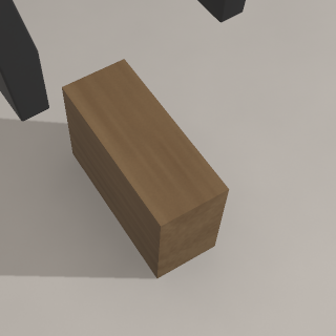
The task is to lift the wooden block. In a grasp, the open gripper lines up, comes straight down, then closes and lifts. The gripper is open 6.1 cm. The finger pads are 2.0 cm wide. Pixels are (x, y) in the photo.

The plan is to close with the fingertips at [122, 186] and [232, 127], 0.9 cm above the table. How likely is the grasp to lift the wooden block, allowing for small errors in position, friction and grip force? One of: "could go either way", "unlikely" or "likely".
unlikely
